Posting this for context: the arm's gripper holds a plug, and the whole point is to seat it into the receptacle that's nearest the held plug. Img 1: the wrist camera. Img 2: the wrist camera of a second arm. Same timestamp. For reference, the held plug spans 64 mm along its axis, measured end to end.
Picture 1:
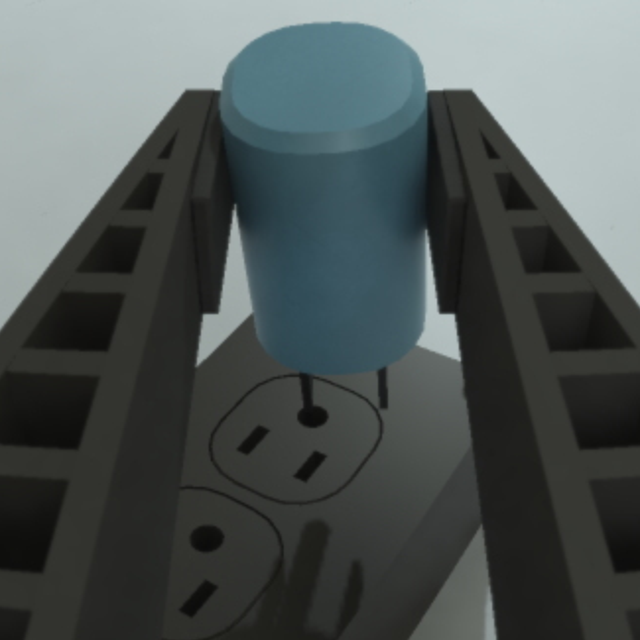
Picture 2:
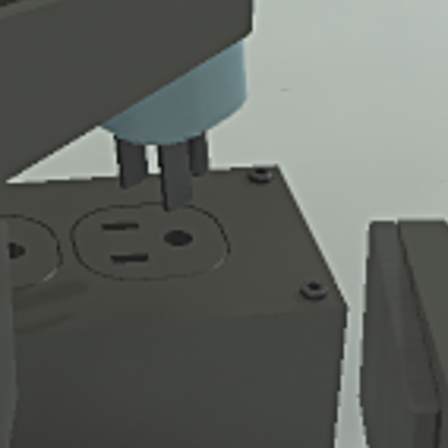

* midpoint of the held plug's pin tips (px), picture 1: [345, 374]
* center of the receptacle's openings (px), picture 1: [296, 435]
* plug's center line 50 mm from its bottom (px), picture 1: [328, 154]
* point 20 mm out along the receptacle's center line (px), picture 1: [291, 360]
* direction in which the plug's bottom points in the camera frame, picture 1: [0.06, 0.80, 0.60]
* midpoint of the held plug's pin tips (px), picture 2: [176, 183]
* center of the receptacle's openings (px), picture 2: [149, 240]
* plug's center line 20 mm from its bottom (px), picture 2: [166, 94]
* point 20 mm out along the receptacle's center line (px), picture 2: [151, 154]
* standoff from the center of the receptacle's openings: 18.2 mm
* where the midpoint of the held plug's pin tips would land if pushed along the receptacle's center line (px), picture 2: [173, 262]
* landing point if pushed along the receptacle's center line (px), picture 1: [346, 442]

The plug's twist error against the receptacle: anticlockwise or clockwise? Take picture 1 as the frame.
The twist error is anticlockwise.

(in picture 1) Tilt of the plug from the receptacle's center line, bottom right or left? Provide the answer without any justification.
right

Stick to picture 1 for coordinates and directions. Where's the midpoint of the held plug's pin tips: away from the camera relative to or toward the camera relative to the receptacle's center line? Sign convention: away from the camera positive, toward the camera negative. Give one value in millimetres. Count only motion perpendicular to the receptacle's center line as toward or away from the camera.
-2.1

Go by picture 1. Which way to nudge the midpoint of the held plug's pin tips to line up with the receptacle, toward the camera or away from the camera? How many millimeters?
away, 2.1 mm

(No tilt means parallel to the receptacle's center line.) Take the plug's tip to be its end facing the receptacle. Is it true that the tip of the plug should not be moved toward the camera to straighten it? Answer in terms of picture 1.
No

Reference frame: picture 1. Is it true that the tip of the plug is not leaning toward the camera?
Yes

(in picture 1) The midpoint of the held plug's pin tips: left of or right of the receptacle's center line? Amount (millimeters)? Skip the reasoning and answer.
right, 9.3 mm

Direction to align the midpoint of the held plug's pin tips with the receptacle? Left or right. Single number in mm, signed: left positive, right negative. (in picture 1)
+9.3
